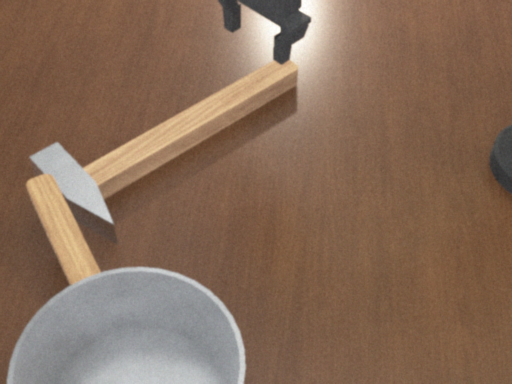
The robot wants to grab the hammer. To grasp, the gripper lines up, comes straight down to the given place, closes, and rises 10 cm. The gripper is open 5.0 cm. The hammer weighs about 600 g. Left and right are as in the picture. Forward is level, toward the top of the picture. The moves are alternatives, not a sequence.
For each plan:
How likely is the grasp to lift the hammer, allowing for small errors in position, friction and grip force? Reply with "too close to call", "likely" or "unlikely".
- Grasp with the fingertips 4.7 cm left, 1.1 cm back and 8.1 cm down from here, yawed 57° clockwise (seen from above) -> unlikely
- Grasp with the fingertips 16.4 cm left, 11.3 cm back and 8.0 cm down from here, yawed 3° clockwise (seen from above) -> unlikely
